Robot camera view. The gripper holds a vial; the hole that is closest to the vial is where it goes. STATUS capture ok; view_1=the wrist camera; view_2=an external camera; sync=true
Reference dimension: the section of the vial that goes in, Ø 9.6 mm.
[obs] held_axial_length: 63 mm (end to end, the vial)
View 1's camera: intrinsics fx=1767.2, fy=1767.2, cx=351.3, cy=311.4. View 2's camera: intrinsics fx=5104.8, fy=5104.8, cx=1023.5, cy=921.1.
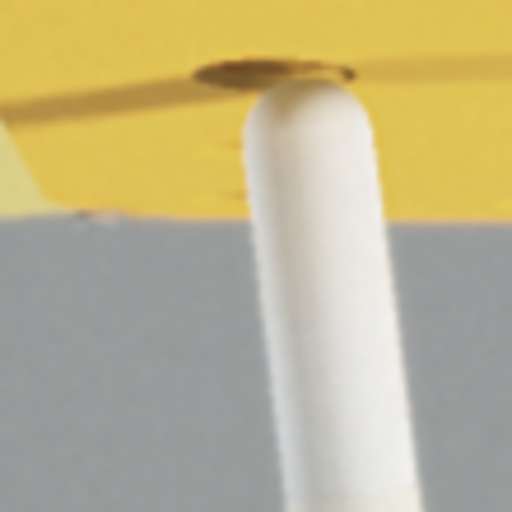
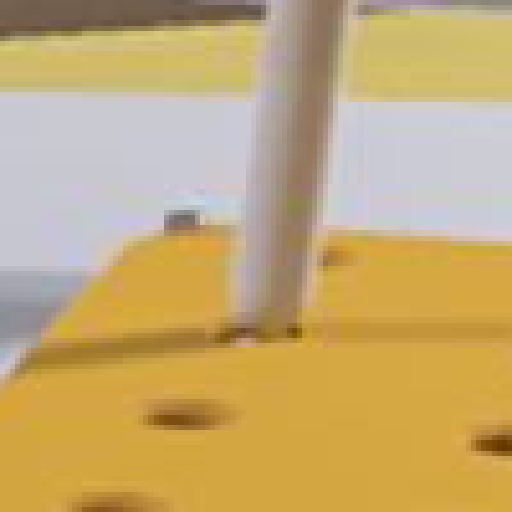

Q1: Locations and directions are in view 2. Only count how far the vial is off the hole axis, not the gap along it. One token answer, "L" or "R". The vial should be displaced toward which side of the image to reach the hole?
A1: L
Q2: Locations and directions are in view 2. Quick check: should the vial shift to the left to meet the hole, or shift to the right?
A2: It should shift to the left.
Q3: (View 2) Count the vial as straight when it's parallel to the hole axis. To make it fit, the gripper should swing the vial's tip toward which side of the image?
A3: Right
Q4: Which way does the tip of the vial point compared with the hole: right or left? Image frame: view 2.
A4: Left
